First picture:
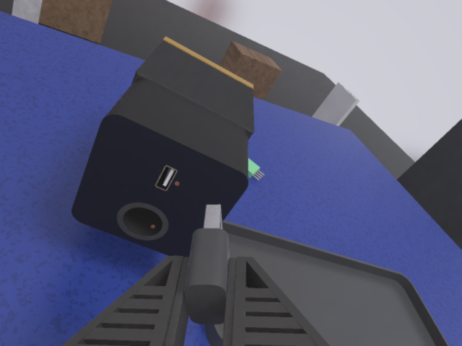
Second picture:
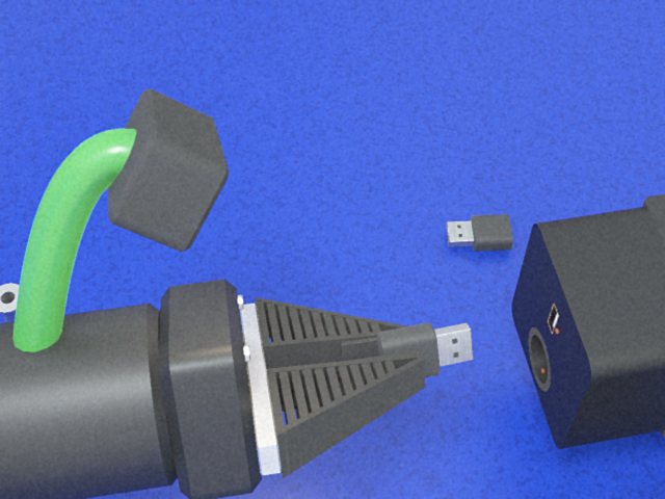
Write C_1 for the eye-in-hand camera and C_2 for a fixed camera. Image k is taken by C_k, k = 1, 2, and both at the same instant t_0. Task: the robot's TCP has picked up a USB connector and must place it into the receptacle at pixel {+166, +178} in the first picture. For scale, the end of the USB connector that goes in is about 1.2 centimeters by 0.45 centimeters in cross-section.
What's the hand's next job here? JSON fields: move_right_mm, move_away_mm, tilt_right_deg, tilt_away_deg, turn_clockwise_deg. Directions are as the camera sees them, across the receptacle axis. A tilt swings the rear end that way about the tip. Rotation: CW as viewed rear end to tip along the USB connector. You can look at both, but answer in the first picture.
{"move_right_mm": -20.7, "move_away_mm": 18.7, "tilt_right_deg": -2, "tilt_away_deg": -2, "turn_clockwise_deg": 30}
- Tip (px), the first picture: (214, 218)
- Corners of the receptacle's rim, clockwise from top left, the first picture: (166, 165), (176, 170), (166, 190), (155, 185)
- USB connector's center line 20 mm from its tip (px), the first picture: (210, 271)
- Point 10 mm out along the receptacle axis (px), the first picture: (161, 192)
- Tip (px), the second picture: (470, 341)
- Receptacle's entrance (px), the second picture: (553, 318)
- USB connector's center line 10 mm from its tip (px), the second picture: (441, 347)
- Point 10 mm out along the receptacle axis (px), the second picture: (526, 323)
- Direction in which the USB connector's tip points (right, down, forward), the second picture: [0.98, -0.19, 0.10]
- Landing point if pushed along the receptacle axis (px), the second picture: (579, 323)
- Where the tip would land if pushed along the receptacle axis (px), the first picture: (222, 155)
